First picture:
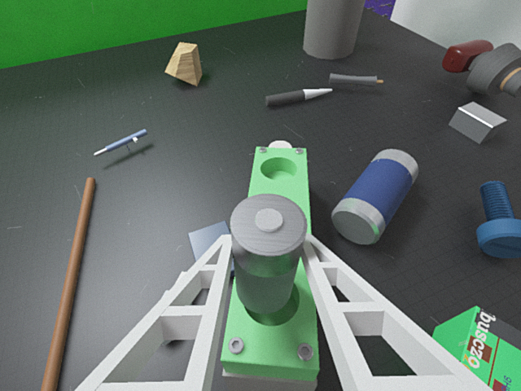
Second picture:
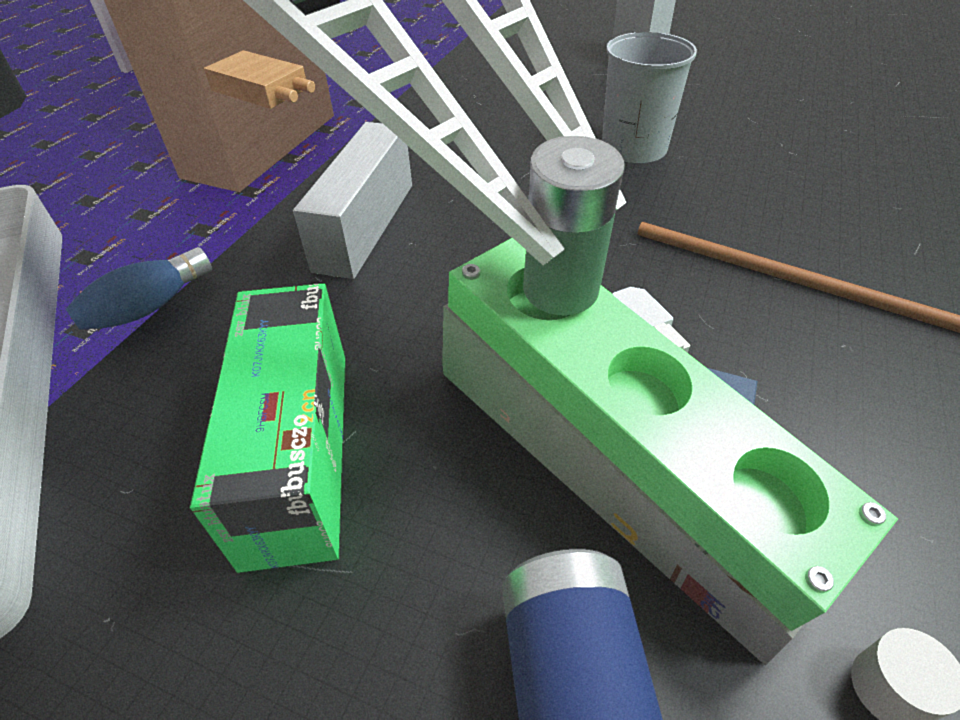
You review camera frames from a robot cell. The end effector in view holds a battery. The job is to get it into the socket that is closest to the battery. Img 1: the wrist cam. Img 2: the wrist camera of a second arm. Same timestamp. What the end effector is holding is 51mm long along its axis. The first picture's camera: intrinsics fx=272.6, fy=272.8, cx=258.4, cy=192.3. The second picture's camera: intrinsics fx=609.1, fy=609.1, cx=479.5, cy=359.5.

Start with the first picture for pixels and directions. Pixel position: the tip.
(263, 285)
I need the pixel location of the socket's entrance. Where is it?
(271, 296)
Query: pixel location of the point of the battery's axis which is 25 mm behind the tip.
(265, 258)
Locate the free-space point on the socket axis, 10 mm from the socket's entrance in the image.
(271, 285)
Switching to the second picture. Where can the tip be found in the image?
(561, 288)
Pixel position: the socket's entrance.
(544, 291)
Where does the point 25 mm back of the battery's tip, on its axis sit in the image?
(568, 230)
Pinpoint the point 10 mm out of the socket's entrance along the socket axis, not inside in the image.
(549, 270)
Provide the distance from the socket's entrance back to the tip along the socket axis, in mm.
2.5
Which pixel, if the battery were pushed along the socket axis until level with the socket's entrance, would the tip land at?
(559, 293)
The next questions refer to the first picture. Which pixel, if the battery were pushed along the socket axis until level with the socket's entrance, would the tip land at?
(263, 288)
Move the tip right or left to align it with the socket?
right
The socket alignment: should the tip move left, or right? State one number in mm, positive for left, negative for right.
-3.4
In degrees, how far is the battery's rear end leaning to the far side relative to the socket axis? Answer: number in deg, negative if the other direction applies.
-3.3
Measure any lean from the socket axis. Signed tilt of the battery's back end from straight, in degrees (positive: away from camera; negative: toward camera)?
-3.3°
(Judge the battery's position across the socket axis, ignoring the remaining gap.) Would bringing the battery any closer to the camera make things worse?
No
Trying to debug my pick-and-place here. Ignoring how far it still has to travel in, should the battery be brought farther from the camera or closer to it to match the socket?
Closer
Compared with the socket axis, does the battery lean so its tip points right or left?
left
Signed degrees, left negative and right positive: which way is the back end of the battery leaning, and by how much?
+2.7°
